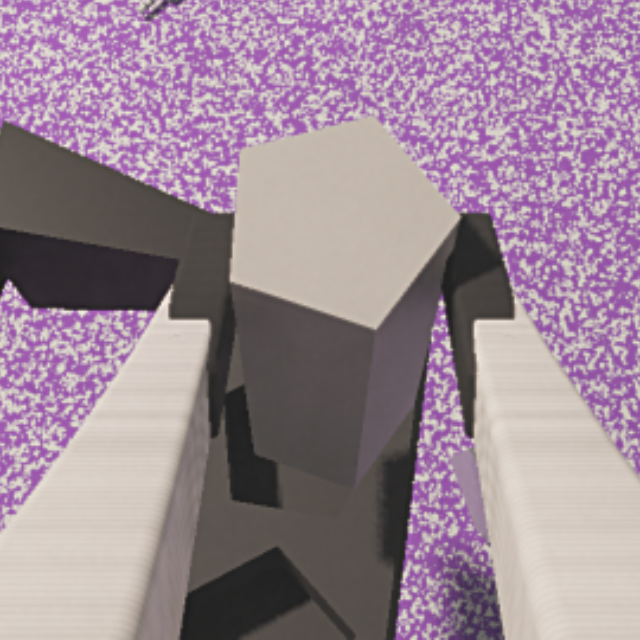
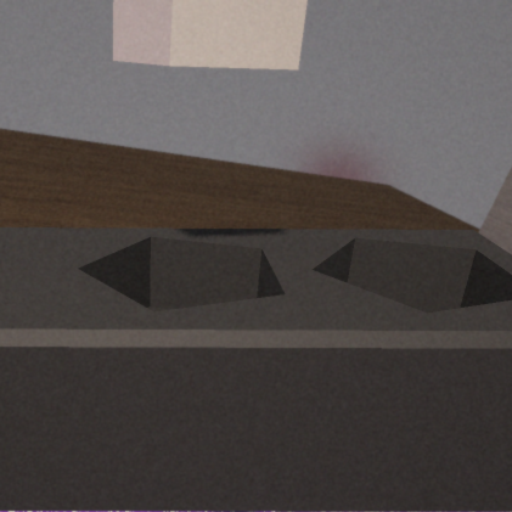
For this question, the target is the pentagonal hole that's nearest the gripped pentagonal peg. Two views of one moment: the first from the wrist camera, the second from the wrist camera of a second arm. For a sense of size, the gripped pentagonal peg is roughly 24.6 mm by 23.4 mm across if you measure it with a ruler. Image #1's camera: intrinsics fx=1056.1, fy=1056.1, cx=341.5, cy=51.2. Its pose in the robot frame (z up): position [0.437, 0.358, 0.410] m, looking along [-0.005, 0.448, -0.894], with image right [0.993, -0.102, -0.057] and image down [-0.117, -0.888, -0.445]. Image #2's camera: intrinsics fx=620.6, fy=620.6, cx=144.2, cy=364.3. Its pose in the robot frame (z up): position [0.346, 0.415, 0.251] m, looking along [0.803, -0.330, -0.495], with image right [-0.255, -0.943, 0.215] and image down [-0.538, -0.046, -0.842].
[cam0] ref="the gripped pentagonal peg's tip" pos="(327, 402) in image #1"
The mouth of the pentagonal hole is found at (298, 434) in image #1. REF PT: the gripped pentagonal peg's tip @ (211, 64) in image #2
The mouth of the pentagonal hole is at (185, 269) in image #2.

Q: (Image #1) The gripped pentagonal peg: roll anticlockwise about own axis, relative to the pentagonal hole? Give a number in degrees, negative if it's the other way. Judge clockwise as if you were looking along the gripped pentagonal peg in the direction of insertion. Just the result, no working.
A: -9
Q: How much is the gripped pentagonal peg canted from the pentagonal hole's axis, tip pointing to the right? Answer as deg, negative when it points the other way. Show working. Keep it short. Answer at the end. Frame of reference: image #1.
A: Tip at (327, 402)
50 mm back along its center line: (334, 257)
If it were straight, that would be at (320, 244)
The difference has a component of 12.7 px to the right
At about 8.96 px/mm, that's 12.7 / 8.96 = 1.4 mm
Its tail end leans asin(1.4 / 50) = 2° that way, so its tip points to the left
=> -2
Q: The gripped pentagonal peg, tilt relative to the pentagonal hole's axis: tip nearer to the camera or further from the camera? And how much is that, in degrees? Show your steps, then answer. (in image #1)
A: Tip at (327, 402)
50 mm back along its center line: (334, 257)
If it were straight, that would be at (320, 244)
The difference has a component of 13.7 px nearer to the camera
At about 8.09 px/mm, that's 13.7 / 8.09 = 1.7 mm
Its tail end leans asin(1.7 / 50) = 2° that way, so its tip points further from the camera
=> Further, 2°
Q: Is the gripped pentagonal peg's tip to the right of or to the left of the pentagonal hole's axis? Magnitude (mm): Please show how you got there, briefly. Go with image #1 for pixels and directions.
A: Tip at (327, 402), pentagonal hole at (298, 434)
Gap along the axis ≈ 25.5 mm
Pushed straight in, it lands at (330, 456)
Its miss has a component of 29.8 px to the right
Scale that way ≈ 5.91 px/mm
Offset = 29.8 / 5.91 = 5.0 mm
=> Right, 5.0 mm
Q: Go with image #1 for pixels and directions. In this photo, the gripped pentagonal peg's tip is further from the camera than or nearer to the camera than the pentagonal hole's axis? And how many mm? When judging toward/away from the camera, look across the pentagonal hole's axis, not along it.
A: Nearer, 4.2 mm
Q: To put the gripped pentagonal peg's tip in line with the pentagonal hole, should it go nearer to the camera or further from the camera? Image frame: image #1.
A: Further
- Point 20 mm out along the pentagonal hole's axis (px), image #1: (293, 392)
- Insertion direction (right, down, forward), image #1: [0.01, 0.62, 0.79]
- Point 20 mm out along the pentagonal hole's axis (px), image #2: (191, 117)
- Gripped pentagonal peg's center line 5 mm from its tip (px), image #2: (214, 20)
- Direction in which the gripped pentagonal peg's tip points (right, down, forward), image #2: [-0.03, 0.89, 0.46]
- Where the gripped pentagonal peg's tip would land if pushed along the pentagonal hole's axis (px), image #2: (201, 254)
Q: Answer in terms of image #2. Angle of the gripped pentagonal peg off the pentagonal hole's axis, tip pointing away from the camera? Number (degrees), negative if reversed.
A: -2
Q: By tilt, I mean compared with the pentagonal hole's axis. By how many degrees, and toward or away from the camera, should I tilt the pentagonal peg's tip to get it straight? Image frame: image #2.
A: 2 degrees, away from the camera.
